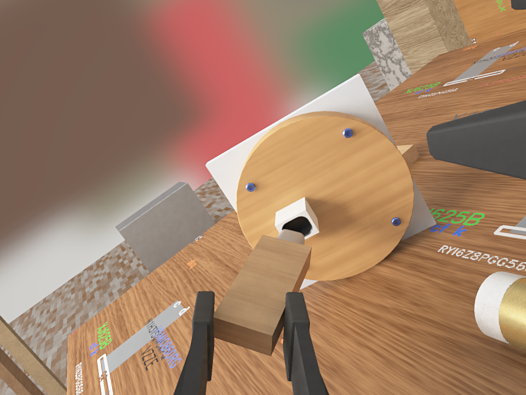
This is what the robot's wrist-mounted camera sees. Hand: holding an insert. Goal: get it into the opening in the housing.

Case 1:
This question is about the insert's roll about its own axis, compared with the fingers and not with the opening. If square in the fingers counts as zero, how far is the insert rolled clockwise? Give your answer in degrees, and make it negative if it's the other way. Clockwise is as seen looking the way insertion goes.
-2
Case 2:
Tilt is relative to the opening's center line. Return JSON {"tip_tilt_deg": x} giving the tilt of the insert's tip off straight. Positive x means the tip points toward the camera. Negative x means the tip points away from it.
{"tip_tilt_deg": 11}
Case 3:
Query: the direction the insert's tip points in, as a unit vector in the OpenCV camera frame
[0.35, -0.51, 0.79]
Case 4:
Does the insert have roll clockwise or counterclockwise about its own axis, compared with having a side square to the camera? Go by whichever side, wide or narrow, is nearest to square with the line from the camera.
counterclockwise
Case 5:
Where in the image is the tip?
x=292, y=238
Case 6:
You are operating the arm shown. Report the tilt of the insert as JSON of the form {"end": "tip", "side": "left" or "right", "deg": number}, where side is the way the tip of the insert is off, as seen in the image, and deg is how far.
{"end": "tip", "side": "right", "deg": 18}
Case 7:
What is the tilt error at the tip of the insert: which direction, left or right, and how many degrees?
Right, 18°
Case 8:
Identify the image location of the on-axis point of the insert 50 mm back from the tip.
x=256, y=307
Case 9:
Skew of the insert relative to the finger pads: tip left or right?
right
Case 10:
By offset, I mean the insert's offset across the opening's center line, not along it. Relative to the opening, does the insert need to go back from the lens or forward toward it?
Back from the lens, 4 mm.
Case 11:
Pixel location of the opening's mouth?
x=297, y=229
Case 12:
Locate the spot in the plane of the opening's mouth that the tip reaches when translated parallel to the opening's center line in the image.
x=292, y=222
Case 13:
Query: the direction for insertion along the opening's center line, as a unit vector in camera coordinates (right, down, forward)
[0.06, -0.35, 0.93]
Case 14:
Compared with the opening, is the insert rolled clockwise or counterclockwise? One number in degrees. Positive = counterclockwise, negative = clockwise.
-35
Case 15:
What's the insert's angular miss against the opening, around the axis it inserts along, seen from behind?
35 degrees clockwise
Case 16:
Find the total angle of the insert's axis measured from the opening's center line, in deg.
21°
